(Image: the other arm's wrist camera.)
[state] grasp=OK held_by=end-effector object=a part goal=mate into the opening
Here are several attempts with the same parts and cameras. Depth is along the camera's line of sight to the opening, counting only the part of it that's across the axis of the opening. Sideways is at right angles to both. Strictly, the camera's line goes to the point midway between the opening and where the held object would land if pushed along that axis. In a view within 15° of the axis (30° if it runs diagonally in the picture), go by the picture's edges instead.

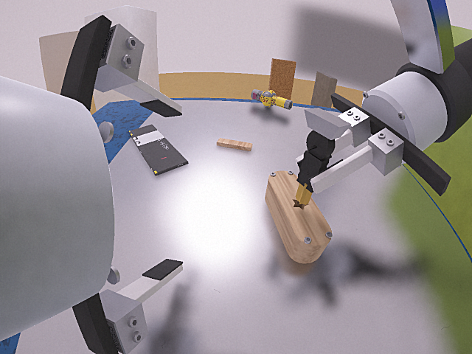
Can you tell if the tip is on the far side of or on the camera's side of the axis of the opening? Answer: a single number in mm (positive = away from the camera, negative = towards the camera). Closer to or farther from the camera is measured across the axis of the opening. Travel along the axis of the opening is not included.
-3.2
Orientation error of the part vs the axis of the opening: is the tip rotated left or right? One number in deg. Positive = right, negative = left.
0
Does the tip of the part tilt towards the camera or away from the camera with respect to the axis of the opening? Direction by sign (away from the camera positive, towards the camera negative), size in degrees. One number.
-1
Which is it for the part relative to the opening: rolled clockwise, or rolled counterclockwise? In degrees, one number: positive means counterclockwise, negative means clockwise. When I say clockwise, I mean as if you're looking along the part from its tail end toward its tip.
20
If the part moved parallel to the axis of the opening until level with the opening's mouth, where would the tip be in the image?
(299, 206)
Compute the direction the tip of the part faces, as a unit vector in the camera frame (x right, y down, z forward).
[-0.06, 0.80, 0.60]

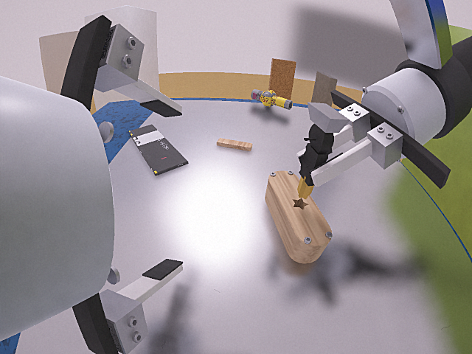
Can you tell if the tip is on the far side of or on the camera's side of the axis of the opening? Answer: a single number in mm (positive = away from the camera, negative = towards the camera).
0.0
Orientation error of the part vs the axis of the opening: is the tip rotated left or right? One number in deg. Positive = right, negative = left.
0
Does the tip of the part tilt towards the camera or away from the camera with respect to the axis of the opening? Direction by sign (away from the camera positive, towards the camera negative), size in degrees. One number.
0
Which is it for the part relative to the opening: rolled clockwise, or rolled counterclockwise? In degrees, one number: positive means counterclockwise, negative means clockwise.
0
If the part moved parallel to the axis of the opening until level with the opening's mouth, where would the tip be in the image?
(300, 203)
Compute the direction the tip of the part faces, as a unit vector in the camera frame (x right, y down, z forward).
[-0.06, 0.79, 0.61]

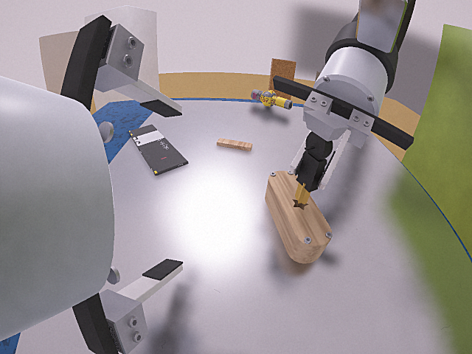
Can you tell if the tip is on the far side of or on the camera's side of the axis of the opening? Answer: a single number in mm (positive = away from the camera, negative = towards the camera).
0.0
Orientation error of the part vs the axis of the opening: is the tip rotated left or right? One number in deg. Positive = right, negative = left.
0
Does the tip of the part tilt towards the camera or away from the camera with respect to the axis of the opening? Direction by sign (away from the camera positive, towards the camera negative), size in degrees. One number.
-1
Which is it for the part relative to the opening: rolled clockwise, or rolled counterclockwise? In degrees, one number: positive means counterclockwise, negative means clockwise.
14
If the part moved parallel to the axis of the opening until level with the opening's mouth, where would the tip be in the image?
(300, 203)
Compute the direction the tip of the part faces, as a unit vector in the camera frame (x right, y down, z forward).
[-0.06, 0.80, 0.60]

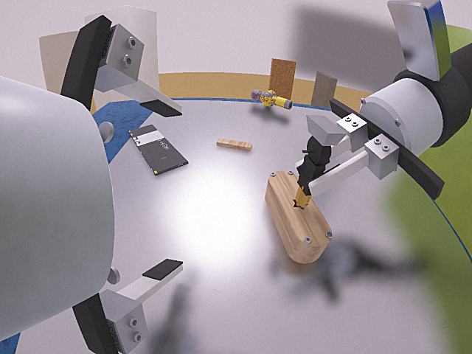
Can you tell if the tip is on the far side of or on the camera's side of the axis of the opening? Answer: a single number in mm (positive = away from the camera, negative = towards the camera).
-0.4
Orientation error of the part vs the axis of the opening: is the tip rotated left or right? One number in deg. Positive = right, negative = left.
0
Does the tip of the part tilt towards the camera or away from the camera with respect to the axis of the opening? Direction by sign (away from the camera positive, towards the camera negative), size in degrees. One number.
0
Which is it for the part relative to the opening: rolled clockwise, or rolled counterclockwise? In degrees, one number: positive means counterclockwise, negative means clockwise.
0
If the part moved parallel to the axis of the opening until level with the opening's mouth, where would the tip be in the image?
(300, 204)
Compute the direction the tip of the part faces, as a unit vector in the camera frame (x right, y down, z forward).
[-0.06, 0.79, 0.61]

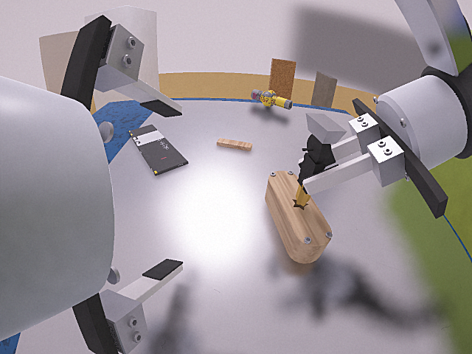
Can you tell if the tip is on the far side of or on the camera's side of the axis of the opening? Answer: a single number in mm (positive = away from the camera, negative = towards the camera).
0.2
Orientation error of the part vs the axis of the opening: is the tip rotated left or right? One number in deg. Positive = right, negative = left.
0
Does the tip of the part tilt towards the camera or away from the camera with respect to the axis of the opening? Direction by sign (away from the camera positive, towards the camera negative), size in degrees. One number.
0
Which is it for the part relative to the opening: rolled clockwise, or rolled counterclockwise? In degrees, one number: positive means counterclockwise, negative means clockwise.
0
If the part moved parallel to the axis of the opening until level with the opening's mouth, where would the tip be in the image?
(300, 203)
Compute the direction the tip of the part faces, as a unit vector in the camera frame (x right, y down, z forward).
[-0.06, 0.79, 0.61]
